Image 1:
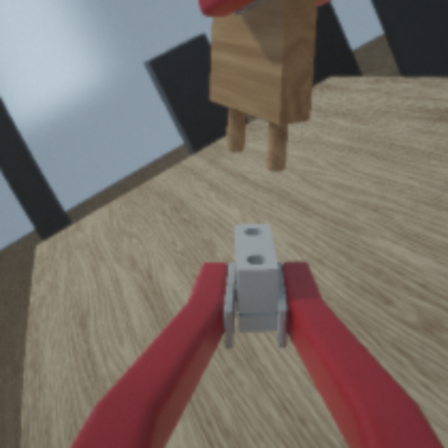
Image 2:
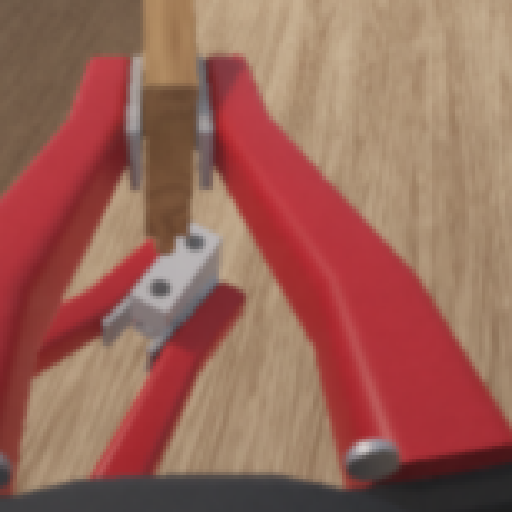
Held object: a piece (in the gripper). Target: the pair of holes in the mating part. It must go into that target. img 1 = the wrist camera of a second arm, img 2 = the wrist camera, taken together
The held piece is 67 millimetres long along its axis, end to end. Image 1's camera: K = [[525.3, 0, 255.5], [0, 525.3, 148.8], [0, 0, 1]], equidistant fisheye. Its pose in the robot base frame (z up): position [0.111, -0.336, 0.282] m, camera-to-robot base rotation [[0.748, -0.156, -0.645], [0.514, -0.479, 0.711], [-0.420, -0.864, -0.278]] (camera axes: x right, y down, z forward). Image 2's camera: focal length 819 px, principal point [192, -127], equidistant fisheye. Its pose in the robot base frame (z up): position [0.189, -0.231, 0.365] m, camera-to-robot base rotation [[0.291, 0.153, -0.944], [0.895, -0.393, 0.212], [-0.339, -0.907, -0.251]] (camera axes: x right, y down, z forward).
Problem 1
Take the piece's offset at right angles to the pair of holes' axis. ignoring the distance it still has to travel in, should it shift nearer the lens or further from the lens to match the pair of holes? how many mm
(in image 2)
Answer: further from the lens, 4.8 mm
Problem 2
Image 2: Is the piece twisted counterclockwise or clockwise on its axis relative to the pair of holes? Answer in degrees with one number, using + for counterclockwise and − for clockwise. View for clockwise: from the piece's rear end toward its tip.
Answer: 33
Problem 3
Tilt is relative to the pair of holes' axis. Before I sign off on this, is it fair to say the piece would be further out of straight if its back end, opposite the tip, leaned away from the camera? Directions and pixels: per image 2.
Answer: No
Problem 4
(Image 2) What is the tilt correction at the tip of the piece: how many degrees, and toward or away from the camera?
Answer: 2° toward the camera
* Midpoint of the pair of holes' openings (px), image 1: [254, 245]
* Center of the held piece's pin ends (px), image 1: [255, 159]
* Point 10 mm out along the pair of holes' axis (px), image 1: [254, 216]
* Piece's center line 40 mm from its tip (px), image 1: [260, 18]
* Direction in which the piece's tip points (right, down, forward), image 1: [-0.04, 0.95, 0.30]
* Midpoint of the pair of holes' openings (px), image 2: [177, 265]
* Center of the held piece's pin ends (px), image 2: [165, 218]
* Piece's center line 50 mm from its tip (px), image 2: [168, 87]
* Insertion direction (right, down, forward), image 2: [-0.02, 0.87, 0.49]
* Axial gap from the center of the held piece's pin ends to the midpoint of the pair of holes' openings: 30.4 mm
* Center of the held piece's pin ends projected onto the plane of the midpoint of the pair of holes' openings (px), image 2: [166, 278]
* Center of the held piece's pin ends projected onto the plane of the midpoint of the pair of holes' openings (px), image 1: [255, 253]
